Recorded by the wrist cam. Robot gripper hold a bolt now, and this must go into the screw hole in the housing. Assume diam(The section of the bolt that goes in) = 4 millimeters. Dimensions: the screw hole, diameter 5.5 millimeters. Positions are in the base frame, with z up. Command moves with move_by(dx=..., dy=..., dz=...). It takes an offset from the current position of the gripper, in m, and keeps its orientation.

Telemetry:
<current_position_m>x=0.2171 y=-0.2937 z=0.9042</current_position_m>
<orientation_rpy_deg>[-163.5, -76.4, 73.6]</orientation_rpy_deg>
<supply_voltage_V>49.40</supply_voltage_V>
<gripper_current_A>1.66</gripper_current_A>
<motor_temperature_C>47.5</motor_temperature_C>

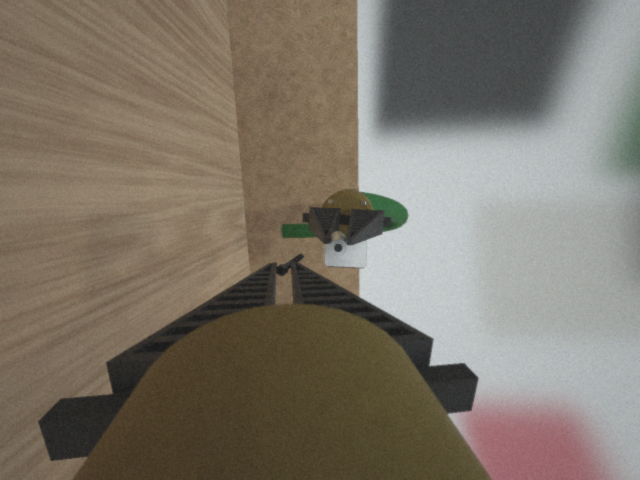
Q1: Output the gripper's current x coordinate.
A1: 0.2171

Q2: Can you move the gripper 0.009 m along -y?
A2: move_by(dx=0.0000, dy=-0.0090, dz=0.0000)
